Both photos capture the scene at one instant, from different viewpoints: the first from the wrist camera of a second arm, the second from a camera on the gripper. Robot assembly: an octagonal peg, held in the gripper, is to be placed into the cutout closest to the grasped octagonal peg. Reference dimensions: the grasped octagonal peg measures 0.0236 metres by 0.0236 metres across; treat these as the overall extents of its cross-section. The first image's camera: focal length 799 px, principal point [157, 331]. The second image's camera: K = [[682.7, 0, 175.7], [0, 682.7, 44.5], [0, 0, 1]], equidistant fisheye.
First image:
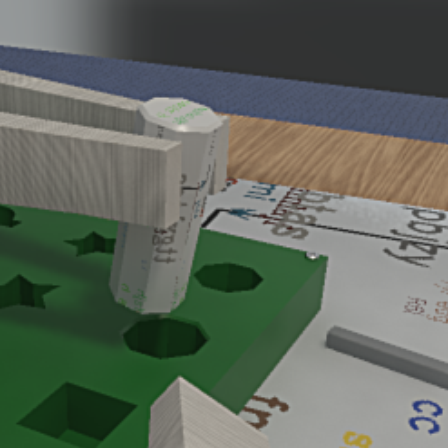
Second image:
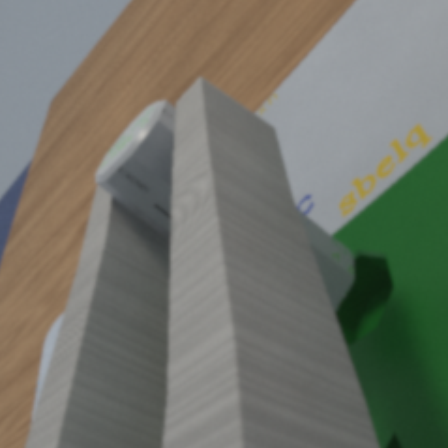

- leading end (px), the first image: [145, 295]
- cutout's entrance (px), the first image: [164, 335]
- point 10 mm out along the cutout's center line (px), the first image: [165, 309]
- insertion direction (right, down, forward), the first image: [-0.03, 0.87, 0.49]
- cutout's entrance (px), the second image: [350, 298]
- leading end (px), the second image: [322, 292]
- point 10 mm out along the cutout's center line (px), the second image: [326, 284]
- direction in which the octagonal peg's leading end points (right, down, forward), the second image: [0.76, 0.64, 0.11]
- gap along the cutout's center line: 14 mm
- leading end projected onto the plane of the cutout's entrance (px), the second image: [359, 313]
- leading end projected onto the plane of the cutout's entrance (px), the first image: [144, 332]
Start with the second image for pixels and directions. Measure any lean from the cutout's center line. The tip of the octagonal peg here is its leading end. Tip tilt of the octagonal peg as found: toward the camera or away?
As found, the tip is tilted 7.2° toward the camera.
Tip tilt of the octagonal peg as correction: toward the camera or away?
As correction, the tip should be tilted 7.2° away from the camera.
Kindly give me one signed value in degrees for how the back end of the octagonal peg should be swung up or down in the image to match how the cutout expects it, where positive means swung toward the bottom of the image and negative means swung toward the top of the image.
+6.5°
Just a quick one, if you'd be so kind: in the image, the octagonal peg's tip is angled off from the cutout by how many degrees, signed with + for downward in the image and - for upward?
+6.5°
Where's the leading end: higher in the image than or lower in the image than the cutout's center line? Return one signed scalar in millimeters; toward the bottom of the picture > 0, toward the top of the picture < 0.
2
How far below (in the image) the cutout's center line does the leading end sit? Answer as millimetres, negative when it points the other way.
2
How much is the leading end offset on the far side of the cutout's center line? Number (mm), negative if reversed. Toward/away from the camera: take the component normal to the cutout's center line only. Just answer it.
-7
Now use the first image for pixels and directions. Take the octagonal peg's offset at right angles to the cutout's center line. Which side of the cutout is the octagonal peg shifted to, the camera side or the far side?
The far side, 1 mm.
